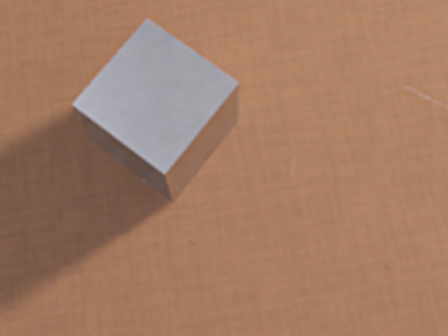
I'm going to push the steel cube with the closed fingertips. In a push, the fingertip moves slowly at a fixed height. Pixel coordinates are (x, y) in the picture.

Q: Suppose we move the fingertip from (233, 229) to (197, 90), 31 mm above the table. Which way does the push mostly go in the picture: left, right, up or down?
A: up

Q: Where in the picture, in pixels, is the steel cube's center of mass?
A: (160, 113)

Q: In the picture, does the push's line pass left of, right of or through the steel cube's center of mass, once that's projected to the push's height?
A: Right of it

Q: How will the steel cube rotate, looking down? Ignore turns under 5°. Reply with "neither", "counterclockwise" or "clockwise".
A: counterclockwise
